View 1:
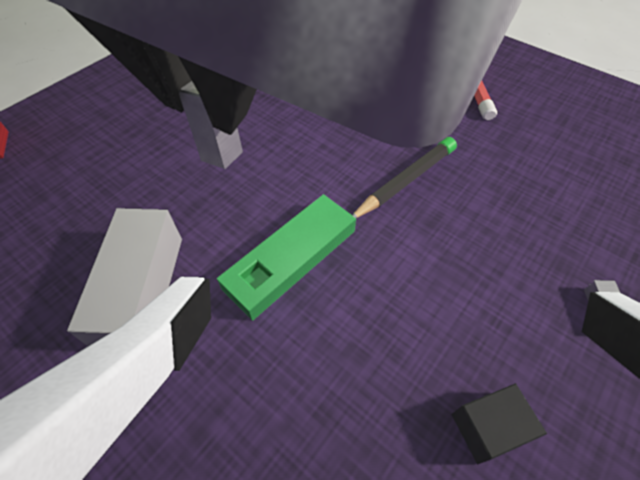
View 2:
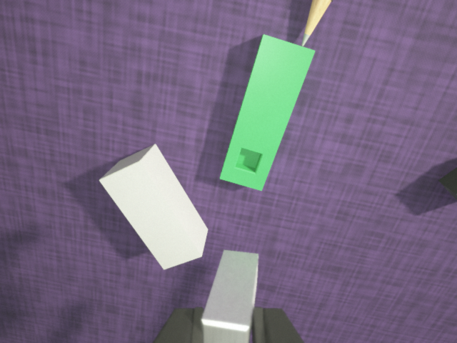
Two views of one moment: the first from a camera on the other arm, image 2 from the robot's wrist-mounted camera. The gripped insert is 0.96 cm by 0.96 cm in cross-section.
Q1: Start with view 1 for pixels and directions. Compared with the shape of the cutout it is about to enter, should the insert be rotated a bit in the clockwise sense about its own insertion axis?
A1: Yes
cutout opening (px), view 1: (255, 274)
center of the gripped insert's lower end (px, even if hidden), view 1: (222, 157)
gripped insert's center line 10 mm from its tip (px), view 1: (215, 131)
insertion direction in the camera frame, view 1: [0.00, 0.56, 0.83]
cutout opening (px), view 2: (248, 161)
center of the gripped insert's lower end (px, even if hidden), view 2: (240, 265)
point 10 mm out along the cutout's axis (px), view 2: (248, 169)
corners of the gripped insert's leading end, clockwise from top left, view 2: (226, 250), (256, 254), (255, 279), (225, 275)
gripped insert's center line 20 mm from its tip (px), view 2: (228, 322)
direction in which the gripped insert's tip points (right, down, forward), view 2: [0.17, -0.33, 0.93]
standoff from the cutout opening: 76.2 mm
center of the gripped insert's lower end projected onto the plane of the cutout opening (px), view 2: (246, 161)
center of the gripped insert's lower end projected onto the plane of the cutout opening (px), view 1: (253, 273)
